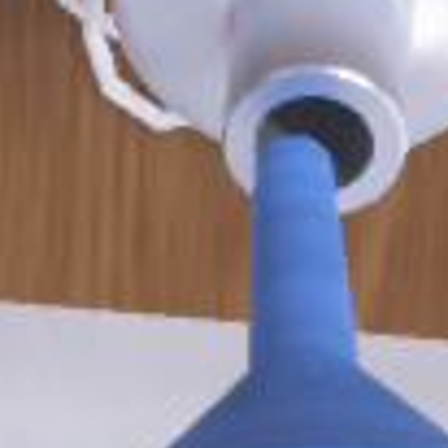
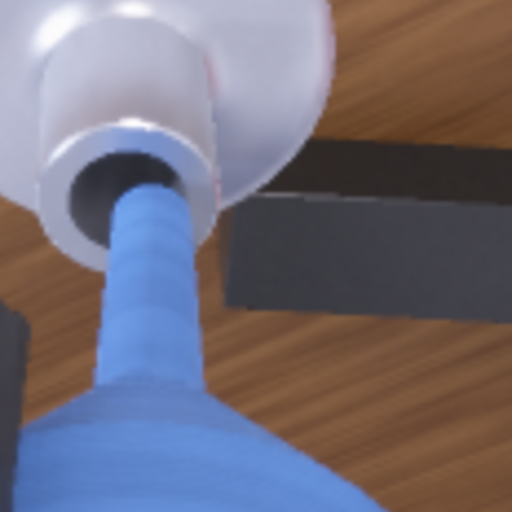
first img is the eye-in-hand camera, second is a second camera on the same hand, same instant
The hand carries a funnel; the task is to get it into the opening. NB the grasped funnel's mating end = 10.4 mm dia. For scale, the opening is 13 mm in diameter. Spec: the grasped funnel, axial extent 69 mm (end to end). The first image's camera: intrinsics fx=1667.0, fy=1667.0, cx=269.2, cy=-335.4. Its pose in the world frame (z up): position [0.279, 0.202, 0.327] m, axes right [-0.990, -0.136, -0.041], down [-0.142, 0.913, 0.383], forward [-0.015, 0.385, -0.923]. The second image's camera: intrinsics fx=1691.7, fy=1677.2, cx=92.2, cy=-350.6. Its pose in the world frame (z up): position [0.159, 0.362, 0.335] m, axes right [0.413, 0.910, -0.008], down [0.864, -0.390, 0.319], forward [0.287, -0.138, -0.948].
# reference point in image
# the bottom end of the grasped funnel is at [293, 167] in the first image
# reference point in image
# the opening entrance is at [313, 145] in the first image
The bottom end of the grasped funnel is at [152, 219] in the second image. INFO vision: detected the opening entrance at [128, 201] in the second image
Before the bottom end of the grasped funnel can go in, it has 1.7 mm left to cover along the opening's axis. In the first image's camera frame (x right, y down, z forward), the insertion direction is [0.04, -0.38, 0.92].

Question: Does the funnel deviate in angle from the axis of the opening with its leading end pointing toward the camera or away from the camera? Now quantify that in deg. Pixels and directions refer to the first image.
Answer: 0 degrees
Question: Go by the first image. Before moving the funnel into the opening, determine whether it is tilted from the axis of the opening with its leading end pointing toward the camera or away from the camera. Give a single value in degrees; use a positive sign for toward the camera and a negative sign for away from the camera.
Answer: 0
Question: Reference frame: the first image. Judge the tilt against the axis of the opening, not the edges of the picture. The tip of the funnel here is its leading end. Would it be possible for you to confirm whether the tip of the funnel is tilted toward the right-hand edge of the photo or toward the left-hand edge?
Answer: It is tilted toward the left-hand edge.
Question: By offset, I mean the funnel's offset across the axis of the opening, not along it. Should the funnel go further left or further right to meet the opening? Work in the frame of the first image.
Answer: right
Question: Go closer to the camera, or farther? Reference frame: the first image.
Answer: Closer.
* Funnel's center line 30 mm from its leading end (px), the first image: [304, 386]
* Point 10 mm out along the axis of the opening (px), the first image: [312, 209]
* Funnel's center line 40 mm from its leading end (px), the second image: [147, 499]
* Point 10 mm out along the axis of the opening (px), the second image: [129, 263]
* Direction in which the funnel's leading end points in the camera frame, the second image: [0.04, -0.27, 0.96]
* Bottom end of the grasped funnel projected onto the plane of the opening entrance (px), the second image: [151, 209]
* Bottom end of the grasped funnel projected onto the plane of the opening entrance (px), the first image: [293, 157]
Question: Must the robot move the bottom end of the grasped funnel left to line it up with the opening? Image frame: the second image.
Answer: Yes
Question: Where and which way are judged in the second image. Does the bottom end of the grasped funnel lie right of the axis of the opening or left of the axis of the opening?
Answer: Right
